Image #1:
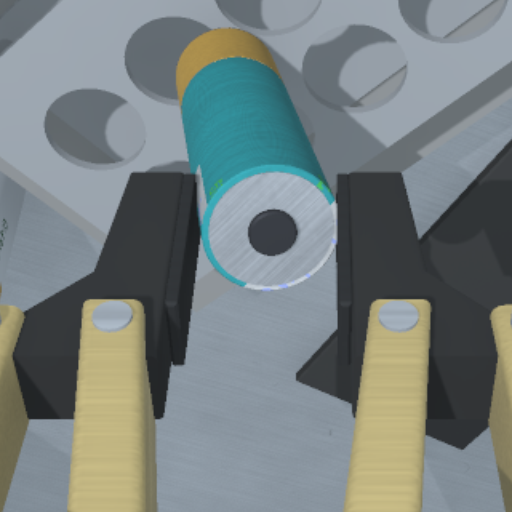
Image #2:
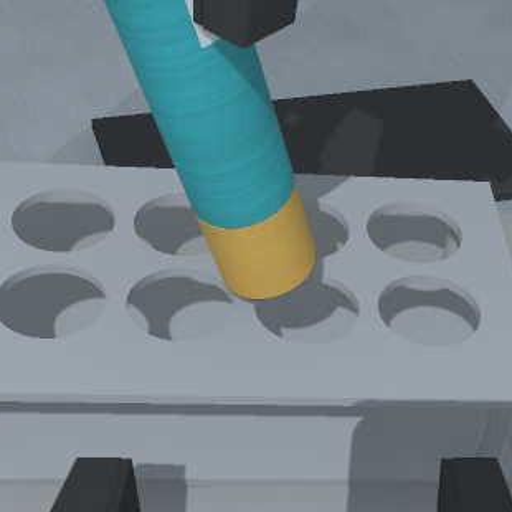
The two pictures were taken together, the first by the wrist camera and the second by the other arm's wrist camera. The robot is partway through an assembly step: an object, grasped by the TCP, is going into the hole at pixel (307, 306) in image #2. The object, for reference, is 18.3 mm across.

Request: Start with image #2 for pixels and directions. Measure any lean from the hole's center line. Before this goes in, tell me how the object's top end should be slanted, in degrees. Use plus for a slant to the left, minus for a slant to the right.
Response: -17°
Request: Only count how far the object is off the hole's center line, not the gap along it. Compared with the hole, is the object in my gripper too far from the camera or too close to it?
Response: It's too far from the camera.
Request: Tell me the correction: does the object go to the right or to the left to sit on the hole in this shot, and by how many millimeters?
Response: To the right, 7.6 millimeters
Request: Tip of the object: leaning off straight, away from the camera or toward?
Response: Away
